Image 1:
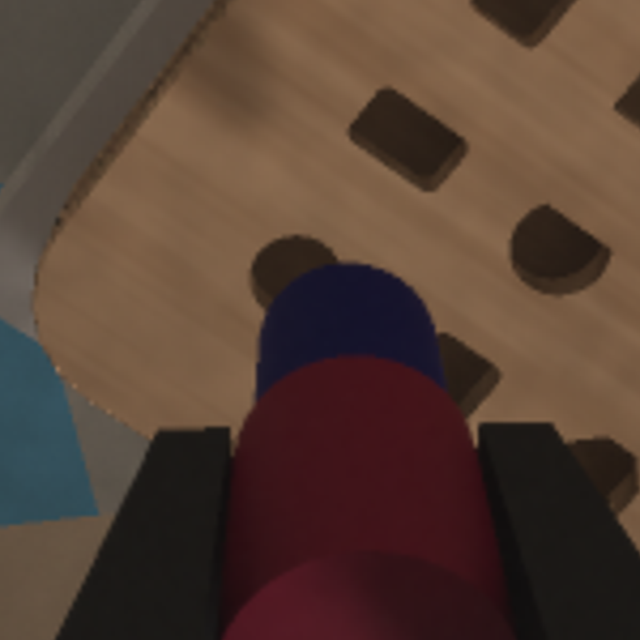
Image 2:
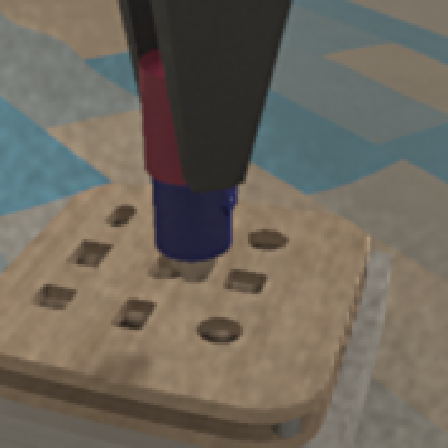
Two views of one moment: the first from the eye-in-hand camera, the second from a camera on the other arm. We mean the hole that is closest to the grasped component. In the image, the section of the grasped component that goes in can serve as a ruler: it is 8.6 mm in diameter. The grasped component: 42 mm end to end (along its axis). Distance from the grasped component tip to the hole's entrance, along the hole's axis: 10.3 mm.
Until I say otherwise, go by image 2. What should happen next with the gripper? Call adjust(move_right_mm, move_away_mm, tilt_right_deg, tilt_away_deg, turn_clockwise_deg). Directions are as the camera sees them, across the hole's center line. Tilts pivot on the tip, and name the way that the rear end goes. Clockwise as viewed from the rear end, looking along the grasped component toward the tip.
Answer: adjust(4.8, -2.7, 2, 1, 0)
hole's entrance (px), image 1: [296, 278]
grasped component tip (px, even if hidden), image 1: [344, 300]
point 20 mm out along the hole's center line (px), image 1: [295, 406]
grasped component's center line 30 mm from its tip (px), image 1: [359, 534]
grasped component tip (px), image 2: [194, 276]
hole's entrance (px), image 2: [219, 330]
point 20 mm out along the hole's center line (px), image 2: [222, 238]
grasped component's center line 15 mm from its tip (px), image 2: [192, 205]
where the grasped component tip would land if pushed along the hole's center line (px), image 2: [194, 321]
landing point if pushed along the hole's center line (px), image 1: [341, 243]

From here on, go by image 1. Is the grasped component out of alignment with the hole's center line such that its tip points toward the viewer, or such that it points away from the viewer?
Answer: away

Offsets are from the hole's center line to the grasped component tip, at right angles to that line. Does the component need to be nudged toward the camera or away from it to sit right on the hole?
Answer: Away from it
